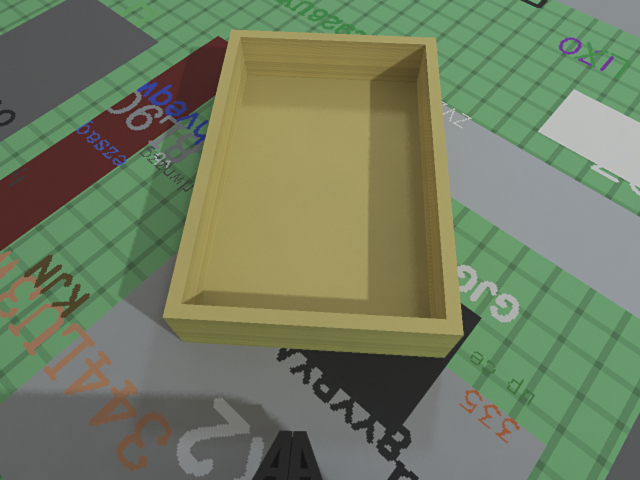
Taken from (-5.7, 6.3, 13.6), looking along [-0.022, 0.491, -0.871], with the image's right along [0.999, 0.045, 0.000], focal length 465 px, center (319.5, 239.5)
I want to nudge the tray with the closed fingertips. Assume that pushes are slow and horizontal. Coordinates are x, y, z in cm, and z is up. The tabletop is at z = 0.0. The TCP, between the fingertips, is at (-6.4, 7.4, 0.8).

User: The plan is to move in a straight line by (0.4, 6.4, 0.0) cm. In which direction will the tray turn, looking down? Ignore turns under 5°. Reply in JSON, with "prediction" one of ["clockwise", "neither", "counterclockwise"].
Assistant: {"prediction": "neither"}

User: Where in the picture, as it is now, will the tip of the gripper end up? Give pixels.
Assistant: (321, 230)

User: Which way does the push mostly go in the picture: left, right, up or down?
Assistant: up

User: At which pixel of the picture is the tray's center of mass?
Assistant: (323, 179)
